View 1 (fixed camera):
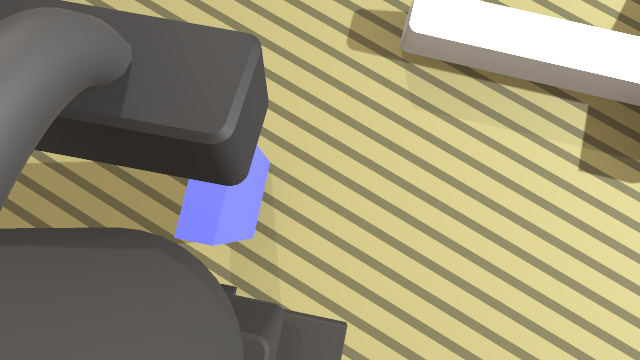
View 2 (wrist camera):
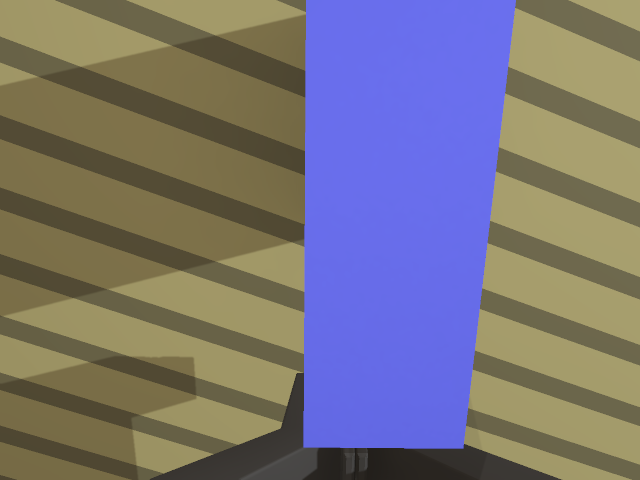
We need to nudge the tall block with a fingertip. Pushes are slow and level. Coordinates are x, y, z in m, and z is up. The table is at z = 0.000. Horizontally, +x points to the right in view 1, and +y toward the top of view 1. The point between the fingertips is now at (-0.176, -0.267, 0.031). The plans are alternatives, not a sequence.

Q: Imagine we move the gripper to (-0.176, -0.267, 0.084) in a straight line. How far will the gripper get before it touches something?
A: All the way

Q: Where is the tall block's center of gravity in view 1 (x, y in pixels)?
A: (233, 190)

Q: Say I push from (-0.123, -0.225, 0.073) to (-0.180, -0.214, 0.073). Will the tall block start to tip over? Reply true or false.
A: true

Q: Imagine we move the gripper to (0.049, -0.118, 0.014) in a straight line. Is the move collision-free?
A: No
